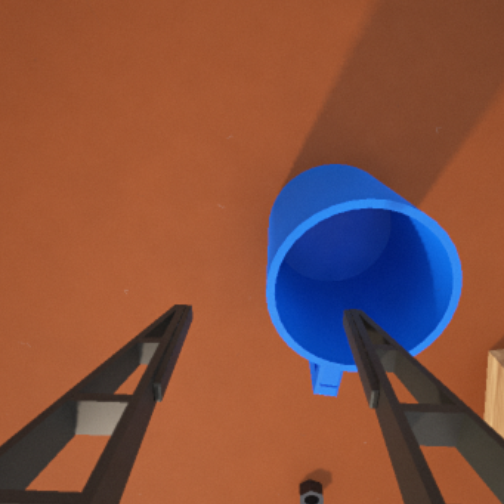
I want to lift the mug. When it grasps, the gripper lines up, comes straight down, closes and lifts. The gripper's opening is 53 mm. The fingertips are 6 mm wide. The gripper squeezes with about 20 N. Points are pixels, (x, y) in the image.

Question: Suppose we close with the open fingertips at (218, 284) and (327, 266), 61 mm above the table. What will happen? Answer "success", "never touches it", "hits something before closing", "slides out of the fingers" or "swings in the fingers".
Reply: success
